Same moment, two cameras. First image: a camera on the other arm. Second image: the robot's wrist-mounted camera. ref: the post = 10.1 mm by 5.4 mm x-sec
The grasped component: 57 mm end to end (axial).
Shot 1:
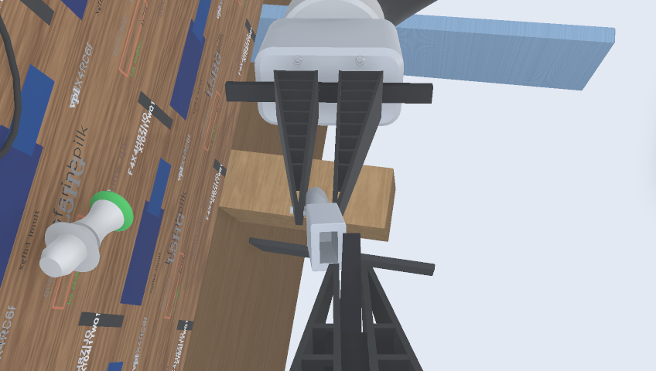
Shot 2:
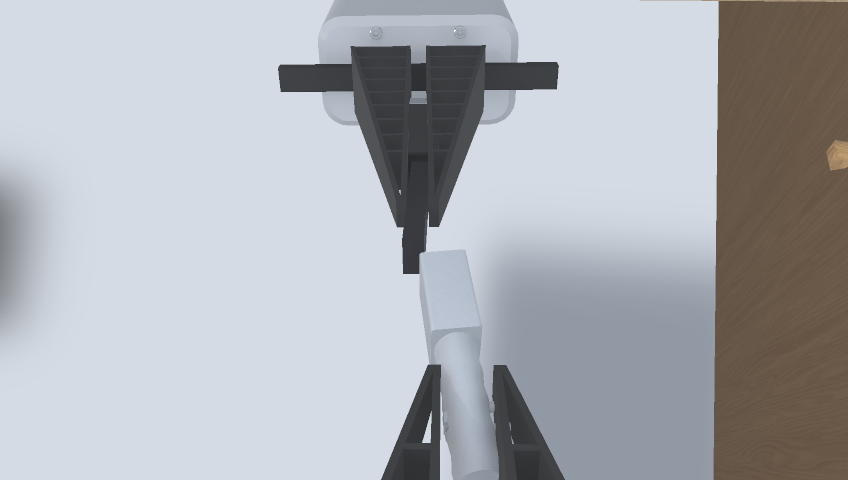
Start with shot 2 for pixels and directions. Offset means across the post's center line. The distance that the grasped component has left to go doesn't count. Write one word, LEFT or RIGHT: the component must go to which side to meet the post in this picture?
LEFT
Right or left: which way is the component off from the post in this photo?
It's off to the right.
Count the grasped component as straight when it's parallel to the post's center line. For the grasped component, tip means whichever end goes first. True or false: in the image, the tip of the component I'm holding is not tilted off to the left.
False
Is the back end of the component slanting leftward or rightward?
It slants rightward.
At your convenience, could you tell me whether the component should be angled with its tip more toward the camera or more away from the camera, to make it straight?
Away
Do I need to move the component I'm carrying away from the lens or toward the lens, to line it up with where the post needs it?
I need to move it toward the lens.
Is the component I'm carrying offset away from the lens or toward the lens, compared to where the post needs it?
It's offset away from the lens.
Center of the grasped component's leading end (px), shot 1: [328, 247]
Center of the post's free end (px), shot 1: [351, 246]
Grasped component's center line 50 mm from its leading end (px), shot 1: [316, 205]
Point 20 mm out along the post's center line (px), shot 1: [351, 214]
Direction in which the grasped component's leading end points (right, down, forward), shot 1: [0.10, 0.23, -0.97]
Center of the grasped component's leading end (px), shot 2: [441, 272]
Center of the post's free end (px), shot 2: [413, 257]
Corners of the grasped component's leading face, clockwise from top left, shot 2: [419, 251], [465, 248], [462, 292], [419, 296]
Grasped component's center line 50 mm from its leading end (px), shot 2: [474, 453]
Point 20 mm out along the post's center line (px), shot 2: [409, 303]
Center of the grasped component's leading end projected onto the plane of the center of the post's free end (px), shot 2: [442, 266]
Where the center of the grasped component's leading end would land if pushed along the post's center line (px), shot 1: [328, 253]
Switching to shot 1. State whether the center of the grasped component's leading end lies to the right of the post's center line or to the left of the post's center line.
Left
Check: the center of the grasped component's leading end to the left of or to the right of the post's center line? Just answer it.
Left
